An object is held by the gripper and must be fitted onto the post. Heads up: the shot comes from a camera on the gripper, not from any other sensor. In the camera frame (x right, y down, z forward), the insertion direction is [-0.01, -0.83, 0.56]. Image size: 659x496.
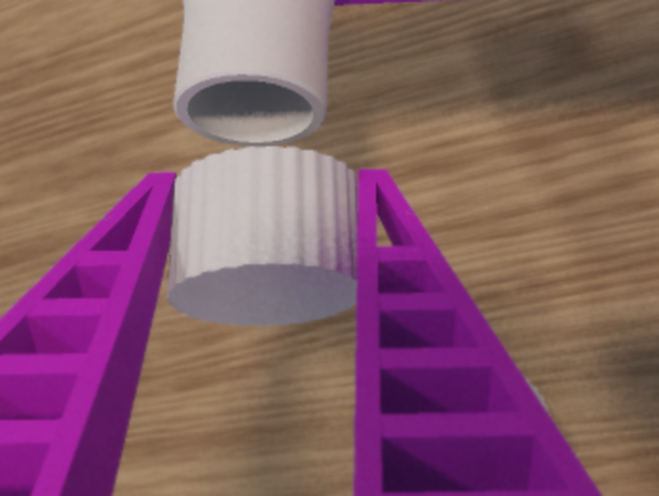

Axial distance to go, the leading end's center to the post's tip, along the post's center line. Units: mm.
9.4 mm

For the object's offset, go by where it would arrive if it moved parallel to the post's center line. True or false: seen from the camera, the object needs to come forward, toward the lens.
True

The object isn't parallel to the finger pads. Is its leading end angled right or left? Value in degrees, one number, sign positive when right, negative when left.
-2.9

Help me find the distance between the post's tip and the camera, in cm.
13.0 cm

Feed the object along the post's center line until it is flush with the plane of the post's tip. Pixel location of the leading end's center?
(270, 131)

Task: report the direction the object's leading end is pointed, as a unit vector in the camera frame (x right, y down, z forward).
[-0.06, -0.83, 0.56]

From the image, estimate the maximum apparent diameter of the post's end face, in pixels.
147

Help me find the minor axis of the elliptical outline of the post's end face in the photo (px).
72

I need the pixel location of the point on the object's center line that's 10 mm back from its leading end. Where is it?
(267, 253)

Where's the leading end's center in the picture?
(267, 187)

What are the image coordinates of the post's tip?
(250, 113)

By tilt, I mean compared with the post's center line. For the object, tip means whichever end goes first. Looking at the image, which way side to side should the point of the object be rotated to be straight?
Right

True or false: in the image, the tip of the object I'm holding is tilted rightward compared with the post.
False

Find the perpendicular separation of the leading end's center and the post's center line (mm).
6.2
